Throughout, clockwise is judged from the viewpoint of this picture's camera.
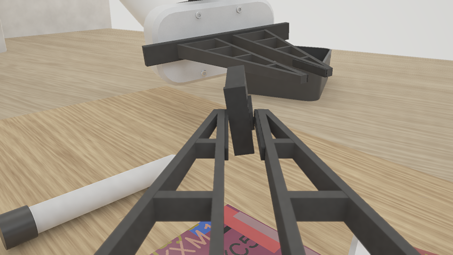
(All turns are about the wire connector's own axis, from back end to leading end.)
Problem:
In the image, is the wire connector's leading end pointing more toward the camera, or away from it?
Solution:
Away
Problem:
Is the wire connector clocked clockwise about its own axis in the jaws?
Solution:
No
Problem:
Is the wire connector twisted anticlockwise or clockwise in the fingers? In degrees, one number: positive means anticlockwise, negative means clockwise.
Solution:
+9
